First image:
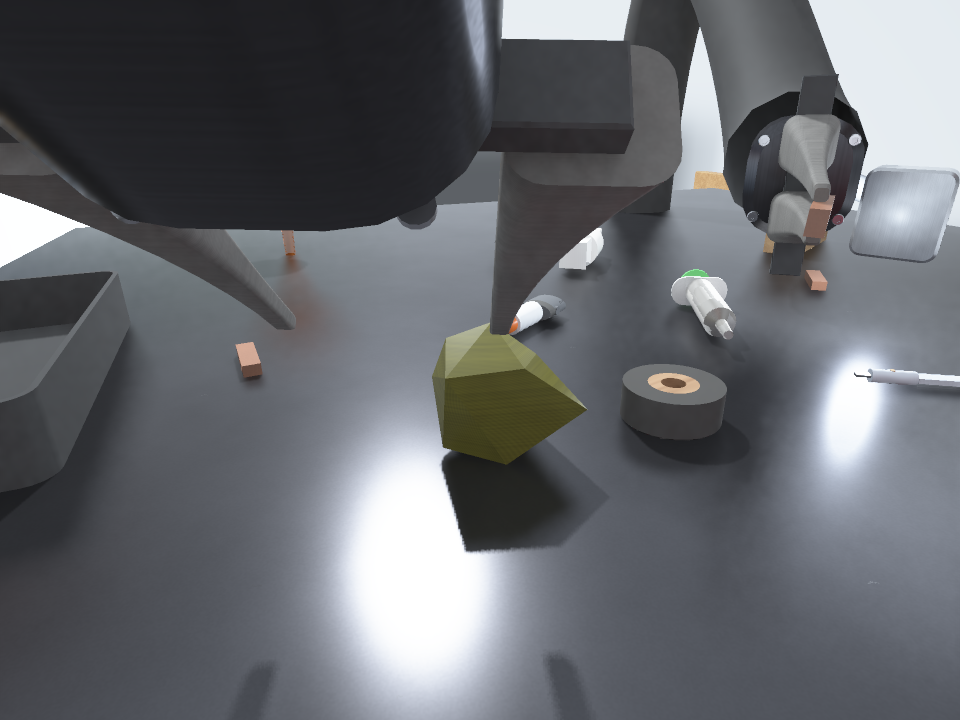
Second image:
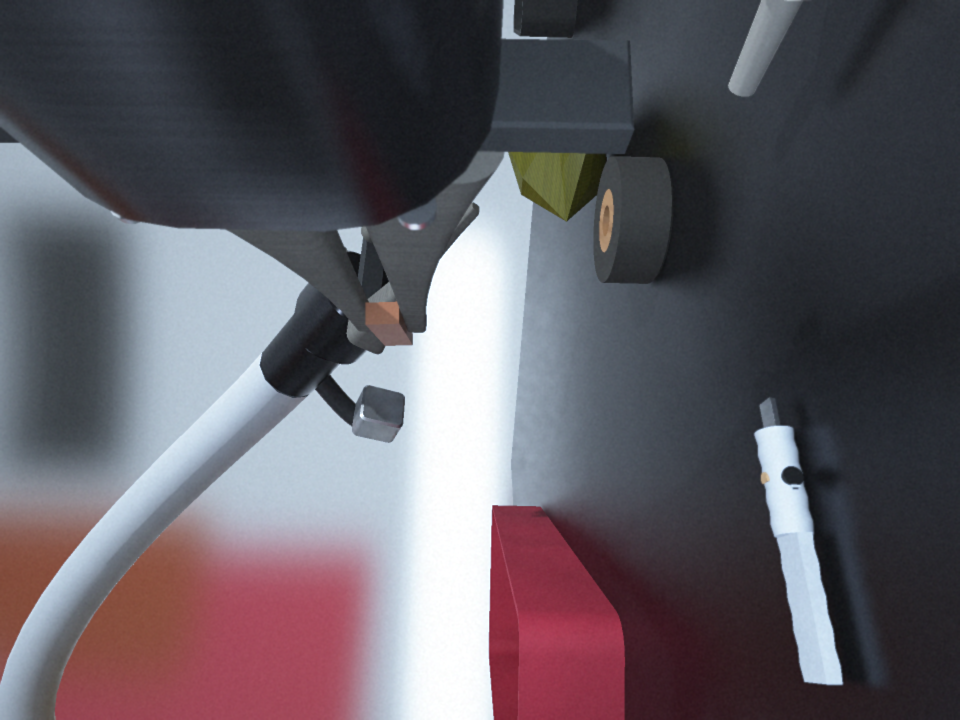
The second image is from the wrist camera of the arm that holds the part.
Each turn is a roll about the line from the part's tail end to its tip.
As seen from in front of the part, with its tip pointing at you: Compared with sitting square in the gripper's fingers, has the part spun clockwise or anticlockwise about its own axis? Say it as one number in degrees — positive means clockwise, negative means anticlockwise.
+3
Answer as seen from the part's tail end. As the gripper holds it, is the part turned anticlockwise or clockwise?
anticlockwise
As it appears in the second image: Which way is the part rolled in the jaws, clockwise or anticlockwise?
anticlockwise
